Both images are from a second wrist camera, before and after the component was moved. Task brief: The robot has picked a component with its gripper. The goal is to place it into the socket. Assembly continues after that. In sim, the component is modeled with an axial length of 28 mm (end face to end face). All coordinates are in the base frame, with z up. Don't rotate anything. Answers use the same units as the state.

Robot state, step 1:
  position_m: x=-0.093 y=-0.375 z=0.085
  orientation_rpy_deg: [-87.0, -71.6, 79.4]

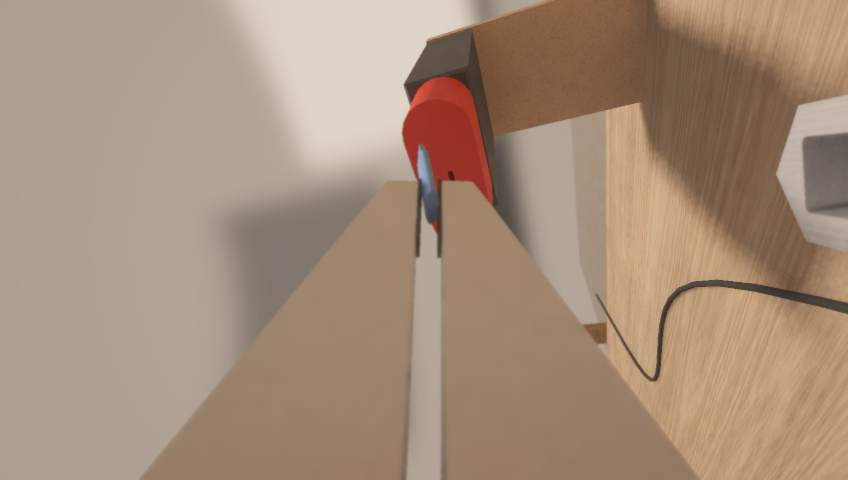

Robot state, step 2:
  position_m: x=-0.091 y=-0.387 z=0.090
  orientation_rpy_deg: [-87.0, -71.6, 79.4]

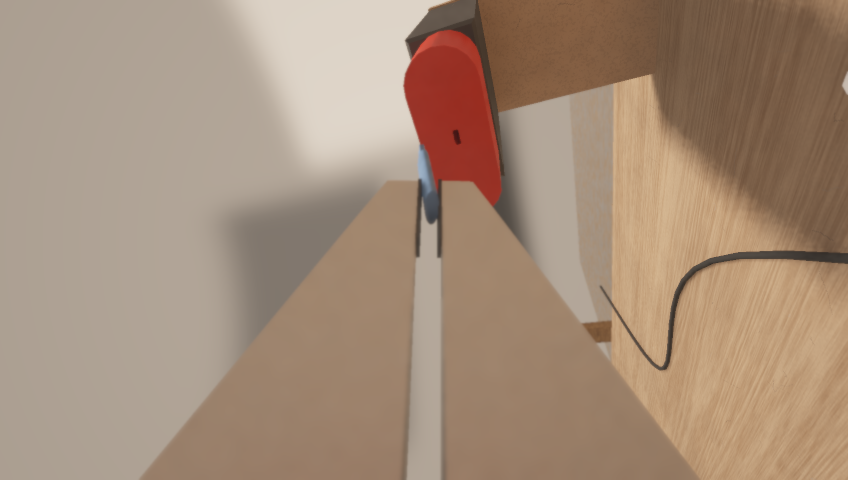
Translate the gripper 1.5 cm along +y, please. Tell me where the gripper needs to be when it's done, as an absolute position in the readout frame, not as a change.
x=-0.091 y=-0.372 z=0.090
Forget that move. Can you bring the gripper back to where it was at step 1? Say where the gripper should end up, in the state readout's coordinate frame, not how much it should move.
x=-0.093 y=-0.375 z=0.085
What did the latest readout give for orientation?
[-87.0, -71.6, 79.4]
